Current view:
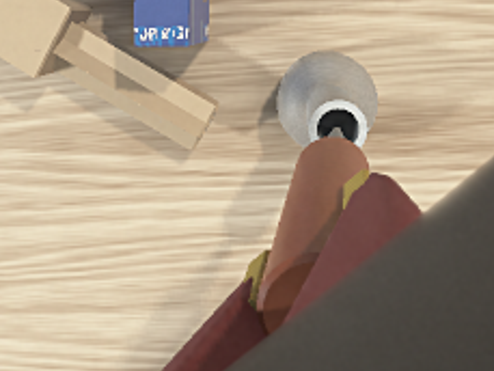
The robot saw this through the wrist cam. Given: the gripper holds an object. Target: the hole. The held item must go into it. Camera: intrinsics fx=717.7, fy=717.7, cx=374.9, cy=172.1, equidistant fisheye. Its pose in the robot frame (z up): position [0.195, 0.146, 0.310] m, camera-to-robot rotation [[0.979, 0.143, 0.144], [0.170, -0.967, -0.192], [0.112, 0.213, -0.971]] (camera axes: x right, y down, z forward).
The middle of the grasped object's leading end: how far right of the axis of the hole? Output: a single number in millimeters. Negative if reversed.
-0.6
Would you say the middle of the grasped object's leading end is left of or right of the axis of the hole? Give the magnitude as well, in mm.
left, 0.6 mm
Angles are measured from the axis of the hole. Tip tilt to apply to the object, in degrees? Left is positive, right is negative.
+5°
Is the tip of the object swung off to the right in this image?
Yes.
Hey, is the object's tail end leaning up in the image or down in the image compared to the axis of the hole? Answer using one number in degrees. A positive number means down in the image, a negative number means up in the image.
+3
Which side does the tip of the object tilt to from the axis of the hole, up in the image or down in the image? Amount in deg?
up, 3°
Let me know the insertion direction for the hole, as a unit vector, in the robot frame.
[0.00, 0.00, -1.00]
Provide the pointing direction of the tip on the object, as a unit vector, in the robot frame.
[0.07, 0.06, -1.00]
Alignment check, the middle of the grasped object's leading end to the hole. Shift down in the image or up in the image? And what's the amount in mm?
down, 0.2 mm
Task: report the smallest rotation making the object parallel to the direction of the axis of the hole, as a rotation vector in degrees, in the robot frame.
[-4, 4, 0]
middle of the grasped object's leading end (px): (336, 130)
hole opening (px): (338, 129)
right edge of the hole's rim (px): (359, 129)
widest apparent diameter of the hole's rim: 43 px
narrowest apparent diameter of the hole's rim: 42 px
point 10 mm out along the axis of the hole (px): (340, 134)
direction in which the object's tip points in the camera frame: [-0.03, -0.26, 0.96]
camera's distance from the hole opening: 22.3 cm
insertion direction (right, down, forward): [-0.11, -0.21, 0.97]
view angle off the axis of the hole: 10°
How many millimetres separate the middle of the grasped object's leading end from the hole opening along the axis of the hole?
Hard to tell from nearly end-on: probably 0 to 20 mm. A side view would help.
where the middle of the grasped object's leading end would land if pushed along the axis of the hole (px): (336, 129)
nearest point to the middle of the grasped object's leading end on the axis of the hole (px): (338, 131)
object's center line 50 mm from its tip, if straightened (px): (349, 163)
